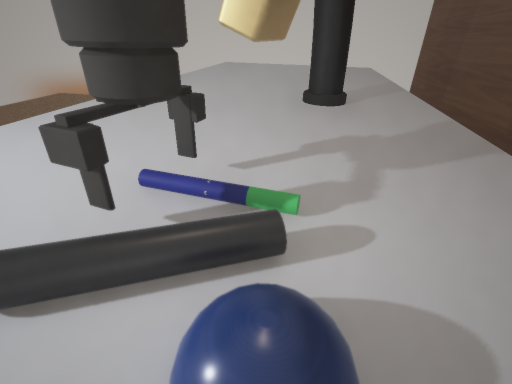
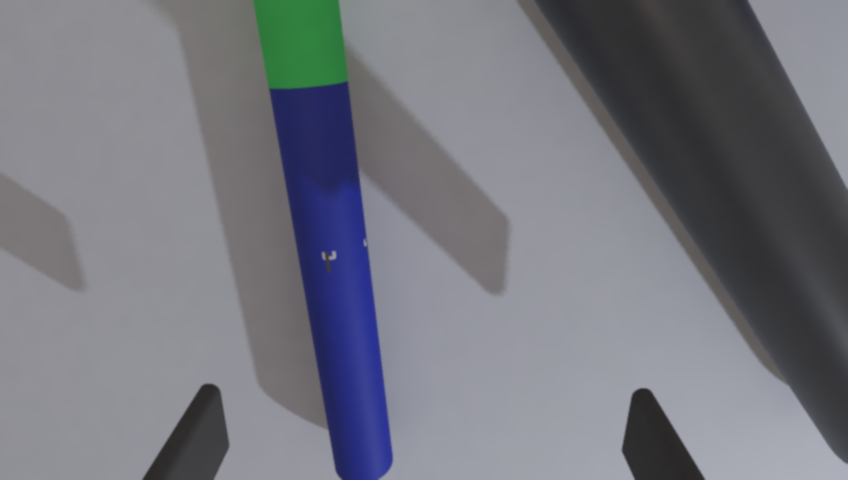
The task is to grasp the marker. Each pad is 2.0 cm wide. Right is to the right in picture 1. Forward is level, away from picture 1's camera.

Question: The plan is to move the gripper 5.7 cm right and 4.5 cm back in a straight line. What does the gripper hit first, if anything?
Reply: The rod
